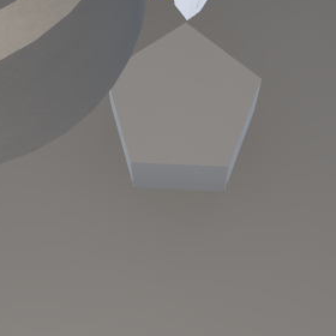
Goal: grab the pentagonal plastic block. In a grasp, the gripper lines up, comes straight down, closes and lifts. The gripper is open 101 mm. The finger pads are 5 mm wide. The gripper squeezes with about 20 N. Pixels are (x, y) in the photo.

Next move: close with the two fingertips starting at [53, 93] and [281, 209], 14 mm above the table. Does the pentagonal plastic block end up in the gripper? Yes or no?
Yes
